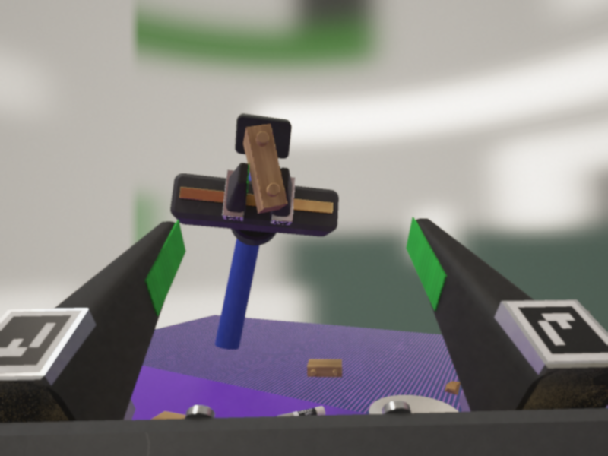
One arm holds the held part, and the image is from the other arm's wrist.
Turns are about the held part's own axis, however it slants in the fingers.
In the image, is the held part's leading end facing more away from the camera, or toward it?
Toward
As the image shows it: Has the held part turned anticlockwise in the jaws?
Yes
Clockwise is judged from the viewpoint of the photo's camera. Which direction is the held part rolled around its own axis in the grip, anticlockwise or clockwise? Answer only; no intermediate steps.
Anticlockwise
